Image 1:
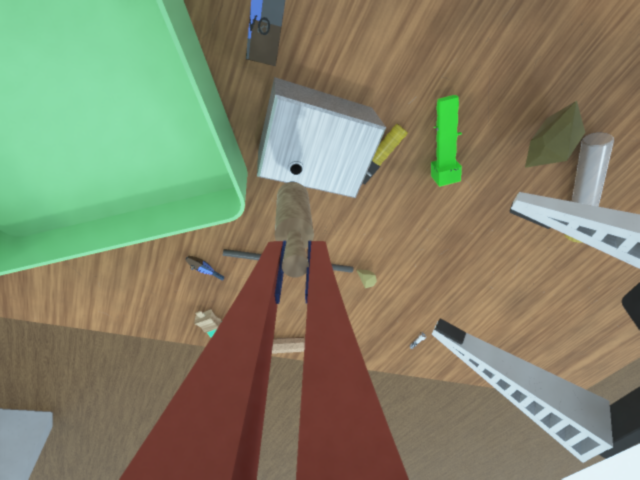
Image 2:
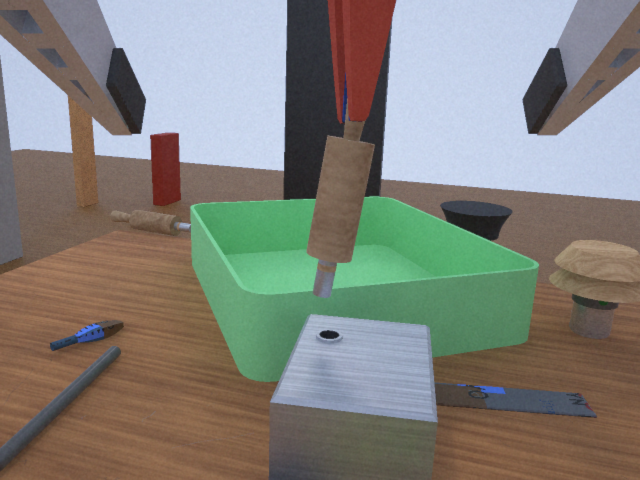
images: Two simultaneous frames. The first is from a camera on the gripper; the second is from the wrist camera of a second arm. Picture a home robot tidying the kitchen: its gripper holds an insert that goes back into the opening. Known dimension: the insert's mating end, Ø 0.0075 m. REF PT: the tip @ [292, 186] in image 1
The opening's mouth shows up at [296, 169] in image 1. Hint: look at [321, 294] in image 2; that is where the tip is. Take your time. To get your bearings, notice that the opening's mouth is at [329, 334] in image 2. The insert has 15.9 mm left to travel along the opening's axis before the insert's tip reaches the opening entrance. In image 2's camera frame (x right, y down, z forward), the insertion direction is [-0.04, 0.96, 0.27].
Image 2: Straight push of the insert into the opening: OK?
Not yet. Swing the insert's tail end 8° left and 4° to the near side, pivoting on its tip. Move the insert 3.8 mm right and 2.9 mm to the near side. Then slide it straight in.
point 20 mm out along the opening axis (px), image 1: [298, 184]
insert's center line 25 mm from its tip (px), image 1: [293, 202]
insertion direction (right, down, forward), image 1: [-0.14, -0.63, 0.76]
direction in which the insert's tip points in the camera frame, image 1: [-0.10, -0.51, 0.85]
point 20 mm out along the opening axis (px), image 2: [331, 288]
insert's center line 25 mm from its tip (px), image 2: [333, 234]
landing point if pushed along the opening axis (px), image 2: [320, 331]
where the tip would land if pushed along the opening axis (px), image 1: [291, 174]
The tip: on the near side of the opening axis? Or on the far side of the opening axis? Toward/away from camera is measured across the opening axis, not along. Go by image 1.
far side
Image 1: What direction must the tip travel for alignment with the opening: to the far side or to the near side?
near side
